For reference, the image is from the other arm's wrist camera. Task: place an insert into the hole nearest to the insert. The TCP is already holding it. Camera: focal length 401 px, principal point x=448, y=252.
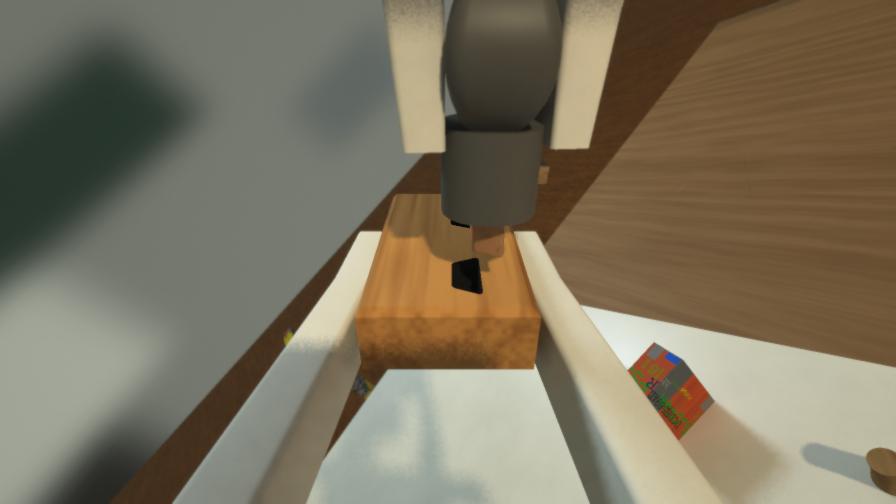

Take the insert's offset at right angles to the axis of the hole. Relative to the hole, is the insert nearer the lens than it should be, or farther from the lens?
Farther

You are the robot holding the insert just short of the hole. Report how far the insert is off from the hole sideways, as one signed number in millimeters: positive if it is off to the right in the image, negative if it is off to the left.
+4.0 mm
